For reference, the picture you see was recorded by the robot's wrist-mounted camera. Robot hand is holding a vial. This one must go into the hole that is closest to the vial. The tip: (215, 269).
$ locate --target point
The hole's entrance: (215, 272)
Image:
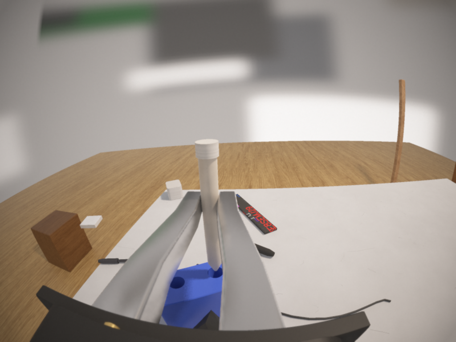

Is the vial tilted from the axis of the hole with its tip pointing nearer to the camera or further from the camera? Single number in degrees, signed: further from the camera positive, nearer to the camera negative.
+2
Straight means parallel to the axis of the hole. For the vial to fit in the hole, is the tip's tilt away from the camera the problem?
Yes
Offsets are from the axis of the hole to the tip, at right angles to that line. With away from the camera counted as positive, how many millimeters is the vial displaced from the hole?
-2.0 mm
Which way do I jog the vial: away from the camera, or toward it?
away
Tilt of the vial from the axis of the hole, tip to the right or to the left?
Left
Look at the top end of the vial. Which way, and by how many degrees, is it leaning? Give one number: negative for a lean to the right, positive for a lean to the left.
-3°
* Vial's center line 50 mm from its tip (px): (211, 217)
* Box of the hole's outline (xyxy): [207, 266, 223, 278]
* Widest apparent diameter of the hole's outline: 16 px
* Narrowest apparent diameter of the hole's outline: 11 px
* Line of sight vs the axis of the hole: 43°
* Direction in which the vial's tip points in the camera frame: [0.02, 0.94, 0.34]
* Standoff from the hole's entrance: 5.1 mm
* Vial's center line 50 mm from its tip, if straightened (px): (207, 216)
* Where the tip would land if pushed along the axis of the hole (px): (216, 273)
